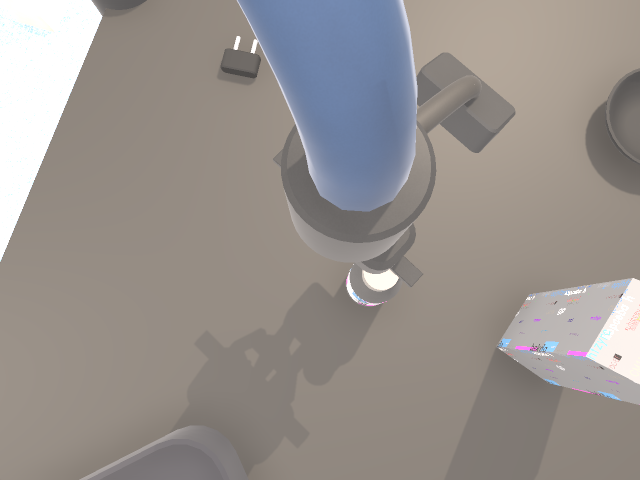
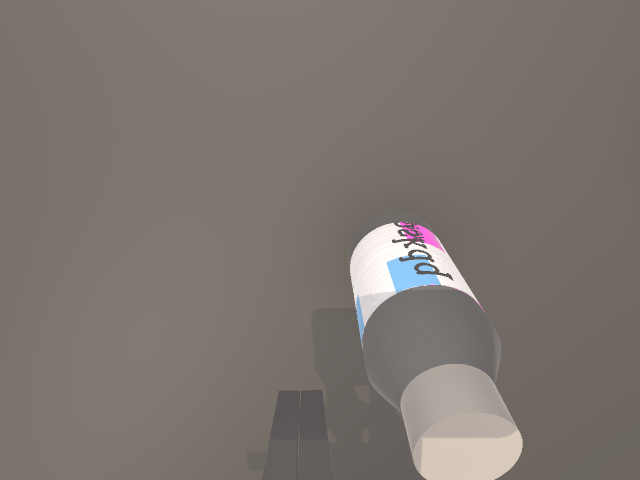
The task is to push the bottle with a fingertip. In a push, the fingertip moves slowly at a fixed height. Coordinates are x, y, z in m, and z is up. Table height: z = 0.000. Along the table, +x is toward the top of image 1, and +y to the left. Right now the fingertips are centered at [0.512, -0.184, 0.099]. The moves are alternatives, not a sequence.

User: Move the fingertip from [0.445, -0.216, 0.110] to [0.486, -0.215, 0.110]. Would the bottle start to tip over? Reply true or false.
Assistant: true

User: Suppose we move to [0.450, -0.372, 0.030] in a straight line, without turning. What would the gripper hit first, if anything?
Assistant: The bottle

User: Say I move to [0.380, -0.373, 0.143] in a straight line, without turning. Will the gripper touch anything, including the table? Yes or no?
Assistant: Yes

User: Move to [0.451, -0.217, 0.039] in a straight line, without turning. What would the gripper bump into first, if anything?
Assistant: The bottle
